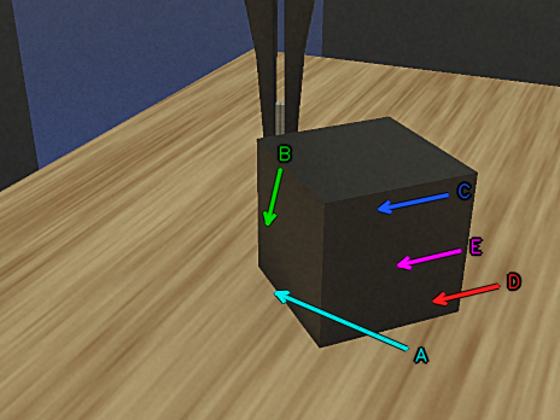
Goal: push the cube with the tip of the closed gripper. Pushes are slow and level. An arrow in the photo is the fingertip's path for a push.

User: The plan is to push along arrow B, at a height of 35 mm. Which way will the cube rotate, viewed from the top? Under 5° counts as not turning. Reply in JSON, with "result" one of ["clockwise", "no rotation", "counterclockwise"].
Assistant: {"result": "counterclockwise"}
